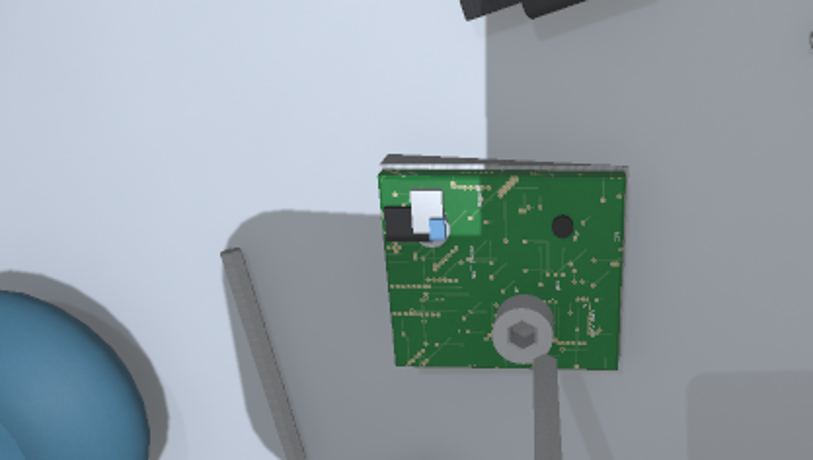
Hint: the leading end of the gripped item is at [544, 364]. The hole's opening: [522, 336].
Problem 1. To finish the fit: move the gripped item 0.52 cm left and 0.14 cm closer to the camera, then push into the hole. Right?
Not yet. Swing the gripped item's tail end 4° left and 4° closer to the camera, pivoting on its tip. Then make that move, and push it straight in.
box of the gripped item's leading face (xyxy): [533, 353, 556, 374]
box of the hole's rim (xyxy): [509, 323, 535, 349]
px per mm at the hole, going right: 4.8
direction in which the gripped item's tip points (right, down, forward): [-0.02, -0.56, 0.83]
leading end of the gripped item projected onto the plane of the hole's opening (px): [546, 345]
